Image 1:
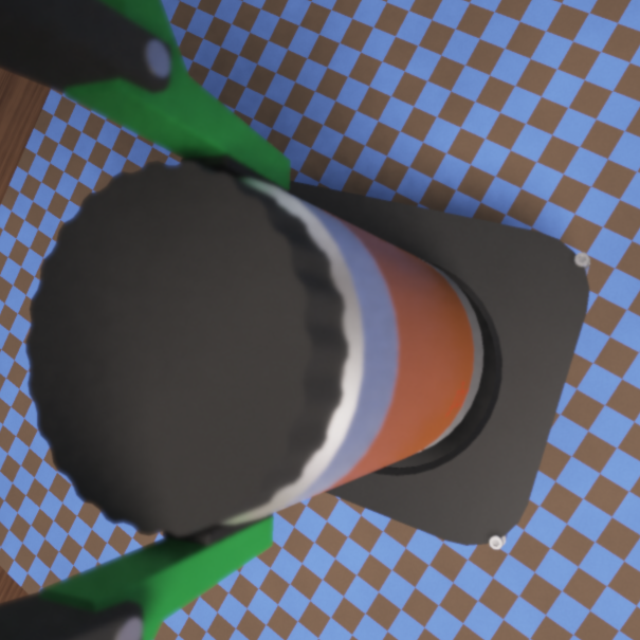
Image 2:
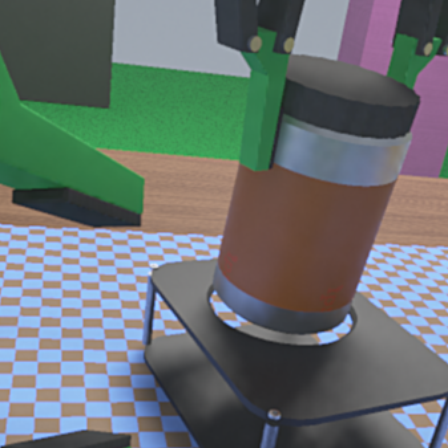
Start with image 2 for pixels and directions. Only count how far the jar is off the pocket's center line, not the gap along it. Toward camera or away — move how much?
3 mm away from the camera.
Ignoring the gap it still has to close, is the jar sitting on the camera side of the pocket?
Yes
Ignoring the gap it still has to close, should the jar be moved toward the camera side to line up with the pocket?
No
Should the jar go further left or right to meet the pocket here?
right
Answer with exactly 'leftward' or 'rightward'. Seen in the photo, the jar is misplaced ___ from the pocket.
leftward
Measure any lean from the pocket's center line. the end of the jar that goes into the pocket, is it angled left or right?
left
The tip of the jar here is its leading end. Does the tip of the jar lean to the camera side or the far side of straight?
It leans to the far side, by 3°.
